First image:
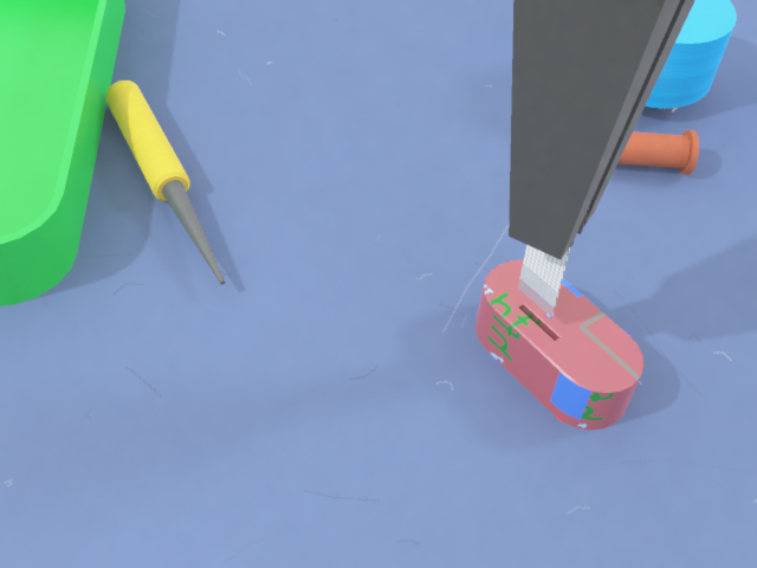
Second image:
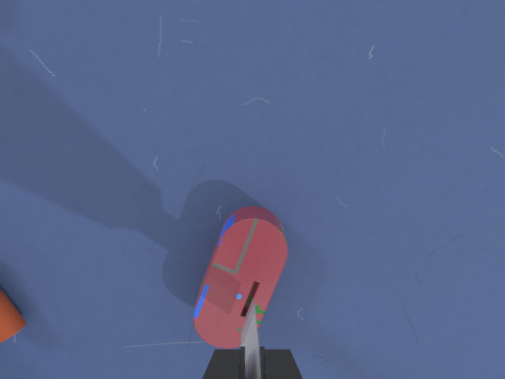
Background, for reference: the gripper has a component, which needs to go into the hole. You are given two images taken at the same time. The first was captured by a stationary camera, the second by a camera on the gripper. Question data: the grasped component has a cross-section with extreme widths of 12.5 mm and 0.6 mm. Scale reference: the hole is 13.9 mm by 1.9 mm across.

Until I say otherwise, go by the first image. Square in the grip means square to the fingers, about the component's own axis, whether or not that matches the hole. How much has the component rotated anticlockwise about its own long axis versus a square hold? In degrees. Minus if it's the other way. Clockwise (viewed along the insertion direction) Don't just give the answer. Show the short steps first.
Across its leading end, its midline runs from (518, 287) to (552, 316)
Square in the fingers, that would run from (513, 291) to (556, 312)
So it's rolled about 20° clockwise
=> -20
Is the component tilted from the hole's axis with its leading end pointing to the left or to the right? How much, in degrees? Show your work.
Leading end at (535, 301)
10 mm back along its center line: (540, 276)
If it were straight, that would be at (542, 276)
The difference has a component of 1.2 px to the left
At about 3.97 px/mm, that's 1.2 / 3.97 = 0.3 mm
Its tail end leans asin(0.3 / 10) = 2° that way, so its leading end points to the right
=> 2° right
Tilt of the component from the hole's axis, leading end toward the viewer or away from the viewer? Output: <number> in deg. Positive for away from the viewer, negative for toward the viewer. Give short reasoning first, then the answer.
If it were straight, the component would be seen about 43° from end-on
It's seen about 41° from end-on
Its tail end leans 43 - 41 = 2° toward the viewer, so its leading end points away from the viewer
=> +2
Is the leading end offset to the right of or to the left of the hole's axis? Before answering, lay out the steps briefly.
Leading end at (535, 301), hole at (539, 321)
Gap along the axis ≈ 5.3 mm
Pushed straight in, it lands at (531, 315)
Its miss has a component of 9.2 px to the left
Scale that way ≈ 3.81 px/mm
Offset = 9.2 / 3.81 = 2.4 mm
=> left
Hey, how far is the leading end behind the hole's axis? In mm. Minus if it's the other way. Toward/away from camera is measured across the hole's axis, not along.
+1.4
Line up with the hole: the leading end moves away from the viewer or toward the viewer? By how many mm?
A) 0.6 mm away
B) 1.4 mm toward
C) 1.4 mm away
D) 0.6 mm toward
B
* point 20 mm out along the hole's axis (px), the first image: (554, 270)
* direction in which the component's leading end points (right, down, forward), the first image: [-0.03, 0.65, 0.76]
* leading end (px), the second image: (247, 314)
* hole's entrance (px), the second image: (249, 299)
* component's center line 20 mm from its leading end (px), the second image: (249, 349)
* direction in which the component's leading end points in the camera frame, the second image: [-0.05, -0.23, 0.97]
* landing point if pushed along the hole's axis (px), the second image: (247, 306)
